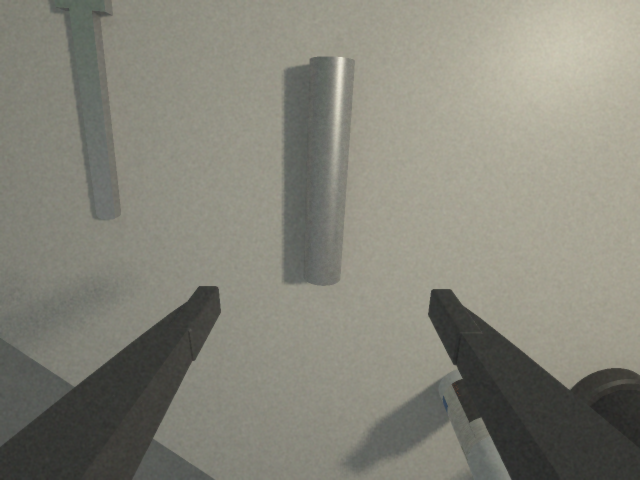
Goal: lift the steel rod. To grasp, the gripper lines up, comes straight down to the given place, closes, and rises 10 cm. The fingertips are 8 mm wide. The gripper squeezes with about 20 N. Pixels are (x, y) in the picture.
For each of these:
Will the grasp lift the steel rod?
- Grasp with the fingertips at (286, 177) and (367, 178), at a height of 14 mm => Yes
